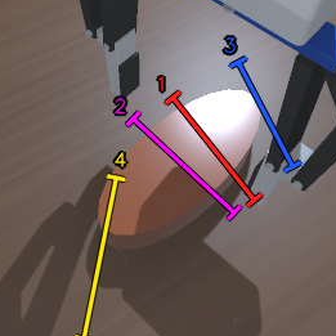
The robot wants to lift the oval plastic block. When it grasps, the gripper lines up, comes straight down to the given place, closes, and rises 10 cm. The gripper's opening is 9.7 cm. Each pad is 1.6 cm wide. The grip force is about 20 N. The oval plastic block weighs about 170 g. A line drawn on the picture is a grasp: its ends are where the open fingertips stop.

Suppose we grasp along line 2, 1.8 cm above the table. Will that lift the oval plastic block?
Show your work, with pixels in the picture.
Open fingertips: (133, 118) and (234, 212)
Way in: clear.
The fingers overlap it by 0.9 cm from their tips.
Width at the pads: 6.0 cm
Once gripped, the pads press on it head-on.
Weight: about 170 g
Center of mass: (183, 164), 0.3 cm horizontally from the middle of where it's gripped
The pads can hold that.
Answer: Yes
